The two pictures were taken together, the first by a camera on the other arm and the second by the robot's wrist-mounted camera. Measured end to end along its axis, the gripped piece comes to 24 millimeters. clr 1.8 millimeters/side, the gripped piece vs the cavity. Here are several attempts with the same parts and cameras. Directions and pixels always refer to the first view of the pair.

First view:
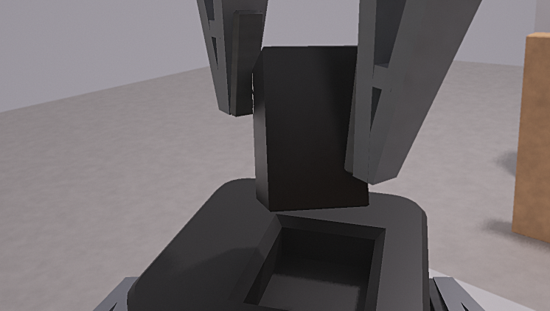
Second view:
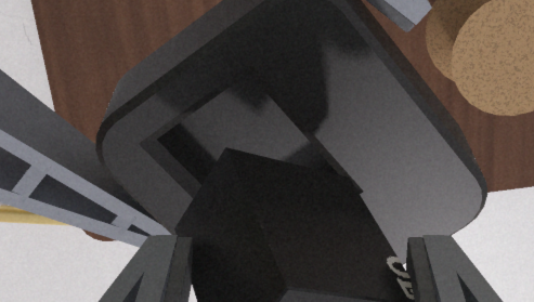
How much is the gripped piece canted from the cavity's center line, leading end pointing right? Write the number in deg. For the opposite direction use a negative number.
5
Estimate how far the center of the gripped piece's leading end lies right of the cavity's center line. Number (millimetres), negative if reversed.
-2.0
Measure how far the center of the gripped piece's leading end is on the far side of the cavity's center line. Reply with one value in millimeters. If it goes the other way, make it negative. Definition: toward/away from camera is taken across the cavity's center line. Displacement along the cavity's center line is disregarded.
0.5
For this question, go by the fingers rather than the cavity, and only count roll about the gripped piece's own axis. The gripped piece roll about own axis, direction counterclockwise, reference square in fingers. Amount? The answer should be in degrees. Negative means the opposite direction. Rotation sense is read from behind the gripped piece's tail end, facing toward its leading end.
-33
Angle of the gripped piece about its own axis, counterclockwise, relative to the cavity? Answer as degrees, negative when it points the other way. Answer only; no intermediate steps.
22

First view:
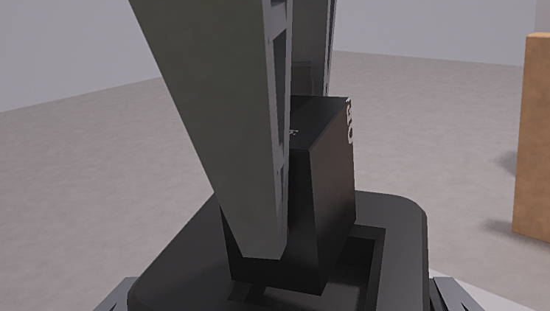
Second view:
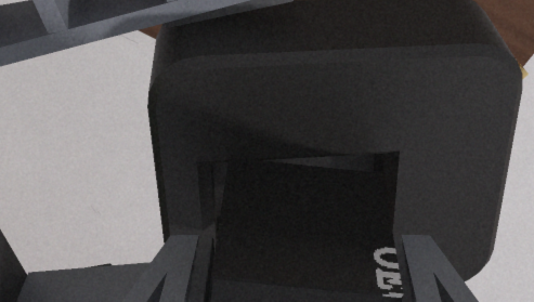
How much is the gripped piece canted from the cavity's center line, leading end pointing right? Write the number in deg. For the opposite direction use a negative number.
6
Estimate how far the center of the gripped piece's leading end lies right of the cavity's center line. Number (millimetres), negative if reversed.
-3.1
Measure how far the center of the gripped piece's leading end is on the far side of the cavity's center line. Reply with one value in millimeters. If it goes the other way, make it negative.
0.4
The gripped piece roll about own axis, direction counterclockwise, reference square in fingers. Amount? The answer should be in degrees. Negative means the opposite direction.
-7
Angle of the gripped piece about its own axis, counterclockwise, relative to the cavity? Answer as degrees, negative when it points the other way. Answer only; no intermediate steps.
-7

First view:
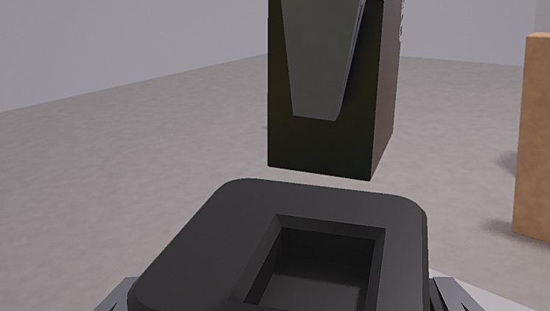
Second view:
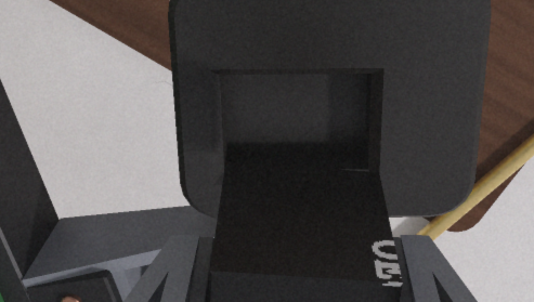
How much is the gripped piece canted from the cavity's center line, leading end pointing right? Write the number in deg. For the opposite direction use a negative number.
0
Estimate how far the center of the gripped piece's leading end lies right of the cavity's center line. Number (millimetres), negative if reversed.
2.3
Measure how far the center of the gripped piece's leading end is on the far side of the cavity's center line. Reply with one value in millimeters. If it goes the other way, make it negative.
-0.3
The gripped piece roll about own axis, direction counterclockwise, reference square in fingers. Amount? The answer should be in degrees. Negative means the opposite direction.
-5
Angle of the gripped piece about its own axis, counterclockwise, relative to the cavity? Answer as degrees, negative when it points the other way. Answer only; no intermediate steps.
-5

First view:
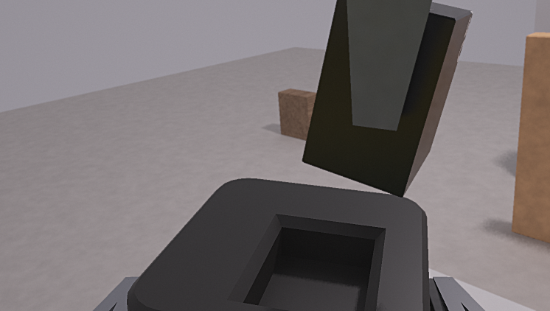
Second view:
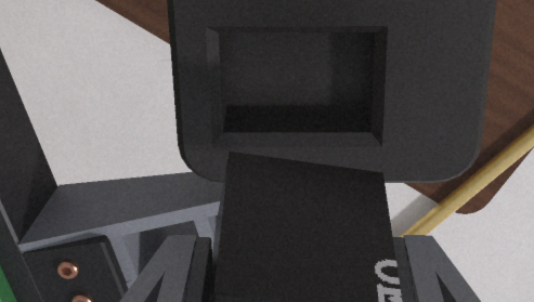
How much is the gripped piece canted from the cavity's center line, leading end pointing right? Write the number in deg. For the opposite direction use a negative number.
-10
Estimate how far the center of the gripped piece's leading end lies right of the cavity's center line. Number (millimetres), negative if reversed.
7.9
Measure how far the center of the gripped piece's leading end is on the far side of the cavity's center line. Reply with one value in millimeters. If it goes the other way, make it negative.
-0.8
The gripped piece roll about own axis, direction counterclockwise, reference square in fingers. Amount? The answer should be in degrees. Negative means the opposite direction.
-11
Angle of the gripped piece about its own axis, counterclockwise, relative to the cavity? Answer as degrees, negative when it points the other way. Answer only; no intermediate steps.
-11
